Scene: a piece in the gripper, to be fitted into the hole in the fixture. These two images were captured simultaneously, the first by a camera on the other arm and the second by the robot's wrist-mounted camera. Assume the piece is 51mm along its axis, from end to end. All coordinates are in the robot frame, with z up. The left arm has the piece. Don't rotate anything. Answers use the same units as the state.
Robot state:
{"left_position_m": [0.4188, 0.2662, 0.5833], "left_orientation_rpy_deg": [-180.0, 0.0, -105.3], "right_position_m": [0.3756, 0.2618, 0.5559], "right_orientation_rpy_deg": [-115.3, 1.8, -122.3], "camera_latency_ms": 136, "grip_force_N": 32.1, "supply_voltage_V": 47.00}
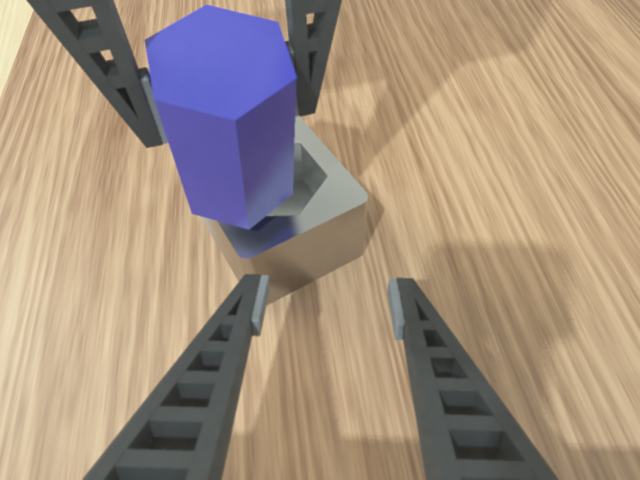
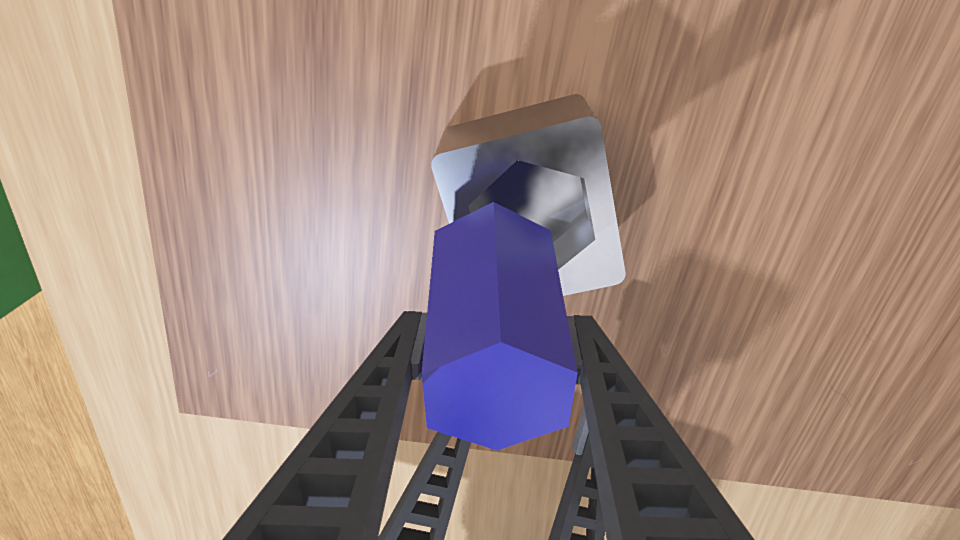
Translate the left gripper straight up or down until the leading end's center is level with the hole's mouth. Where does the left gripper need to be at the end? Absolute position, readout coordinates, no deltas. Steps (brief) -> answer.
Now at [0.4188, 0.2662, 0.5833]
Move by [0.0000, 0.0000, -0.0096]
x: 0.4188 + 0.0000 = 0.4188
y: 0.2662 + 0.0000 = 0.2662
z: 0.5833 - 0.0096 = 0.5737
Final answer: [0.4188, 0.2662, 0.5737]

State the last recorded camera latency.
136 ms
